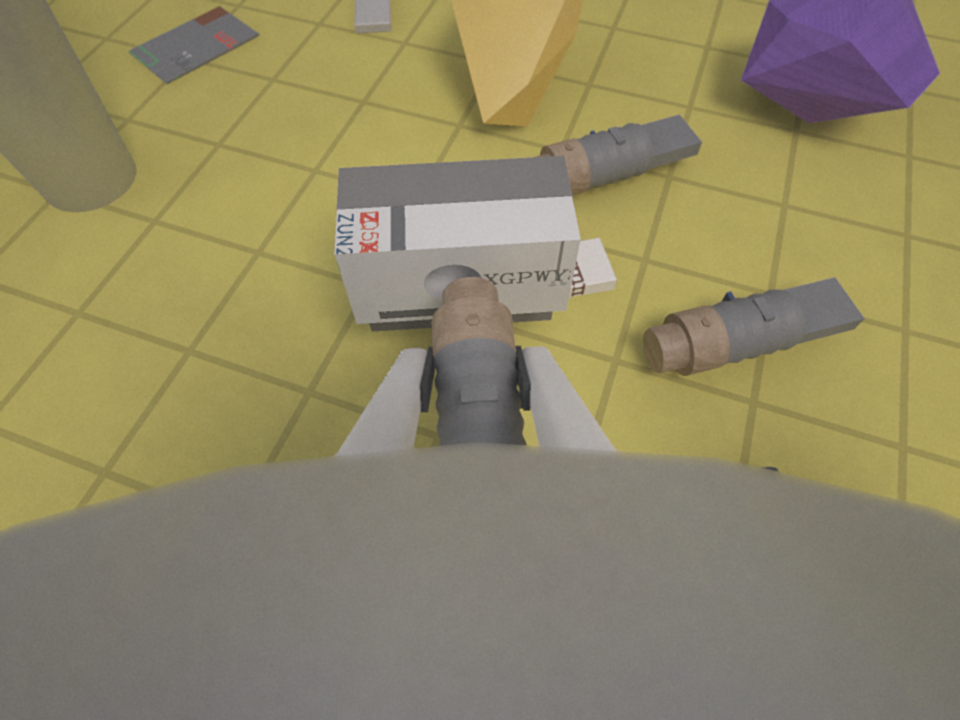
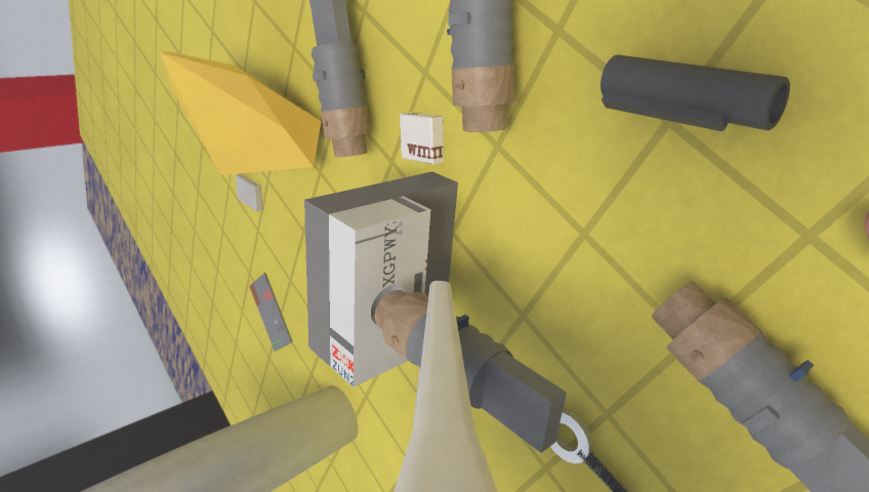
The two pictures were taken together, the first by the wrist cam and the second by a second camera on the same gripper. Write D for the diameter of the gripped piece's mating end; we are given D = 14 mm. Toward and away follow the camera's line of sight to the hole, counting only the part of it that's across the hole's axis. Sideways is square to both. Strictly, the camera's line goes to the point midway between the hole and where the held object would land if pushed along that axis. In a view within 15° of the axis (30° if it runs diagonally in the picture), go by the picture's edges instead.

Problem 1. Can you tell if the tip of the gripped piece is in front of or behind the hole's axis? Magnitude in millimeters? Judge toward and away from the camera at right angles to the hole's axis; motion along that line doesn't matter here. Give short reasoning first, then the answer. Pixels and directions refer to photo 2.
Photo 2: tip at (391, 308), hole at (389, 305)
Photo 1: tip at (469, 293), hole at (453, 283)
Let g be the gap along the axis, d the offset away from photo 2's camera, and s the offset downward in photo 2
s ≈ 0.4 mm
In photo 2 it looks 1.2 mm out along the axis: 0.75 g + 0.66 d = 1.2
In photo 1 it looks 3.9 mm across the axis (right is positive): -0.7 d - 0.71 s = 3.9
Solving: g = 6.9 mm, d = -6.0 mm
Final answer: 6.0 mm in front
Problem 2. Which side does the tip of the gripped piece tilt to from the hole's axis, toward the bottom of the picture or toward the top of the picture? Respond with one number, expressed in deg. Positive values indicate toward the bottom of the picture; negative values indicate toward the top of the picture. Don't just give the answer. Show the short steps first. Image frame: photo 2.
Tip at (391, 308)
50 mm back along its center line: (509, 391)
If it were straight, that would be at (508, 391)
The difference has a component of 0.3 px toward the top of the picture
At about 3.84 px/mm, that's 0.3 / 3.84 = 0.1 mm
Its back end leans asin(0.1 / 50) = 0° that way
Final answer: 0
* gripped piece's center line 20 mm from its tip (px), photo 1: (475, 364)
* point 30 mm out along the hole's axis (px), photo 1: (459, 386)
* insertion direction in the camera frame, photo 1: [-0.08, -0.86, 0.51]
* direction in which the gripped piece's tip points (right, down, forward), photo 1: [-0.08, -0.86, 0.51]
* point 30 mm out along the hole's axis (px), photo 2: (450, 348)
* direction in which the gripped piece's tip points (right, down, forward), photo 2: [-0.67, -0.37, 0.65]
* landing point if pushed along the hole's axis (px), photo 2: (378, 299)
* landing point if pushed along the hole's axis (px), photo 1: (467, 271)
